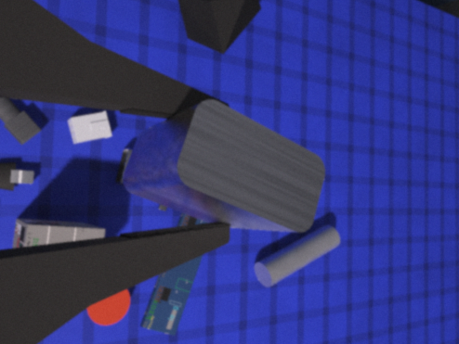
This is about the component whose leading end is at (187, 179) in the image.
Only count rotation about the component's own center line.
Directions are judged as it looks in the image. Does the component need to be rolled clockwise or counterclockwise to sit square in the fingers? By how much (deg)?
22° counterclockwise
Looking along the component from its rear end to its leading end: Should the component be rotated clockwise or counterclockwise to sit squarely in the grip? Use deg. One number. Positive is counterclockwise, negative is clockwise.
22
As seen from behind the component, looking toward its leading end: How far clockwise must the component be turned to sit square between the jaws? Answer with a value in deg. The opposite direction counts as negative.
-22
